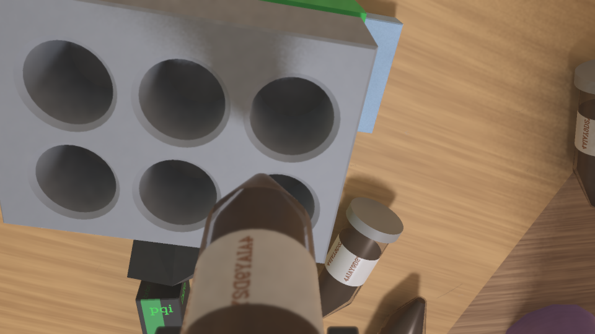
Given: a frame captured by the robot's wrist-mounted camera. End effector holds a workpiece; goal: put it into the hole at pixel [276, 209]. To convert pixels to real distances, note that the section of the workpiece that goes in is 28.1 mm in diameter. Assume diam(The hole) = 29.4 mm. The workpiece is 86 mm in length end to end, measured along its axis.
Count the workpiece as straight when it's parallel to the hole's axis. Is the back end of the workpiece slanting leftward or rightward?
It slants rightward.

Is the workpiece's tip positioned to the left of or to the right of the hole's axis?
Left

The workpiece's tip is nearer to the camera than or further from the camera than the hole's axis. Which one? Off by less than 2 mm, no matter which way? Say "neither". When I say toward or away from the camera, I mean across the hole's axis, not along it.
Nearer
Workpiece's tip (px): (261, 182)
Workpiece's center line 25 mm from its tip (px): (258, 231)
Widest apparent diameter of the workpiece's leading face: 23 px
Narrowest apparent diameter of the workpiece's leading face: 19 px
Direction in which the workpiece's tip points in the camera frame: [-0.04, -0.49, 0.87]

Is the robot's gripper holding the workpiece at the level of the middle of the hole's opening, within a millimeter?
No
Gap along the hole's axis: 23.4 mm
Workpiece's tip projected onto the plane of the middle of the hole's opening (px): (265, 148)
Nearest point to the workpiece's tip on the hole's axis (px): (273, 249)
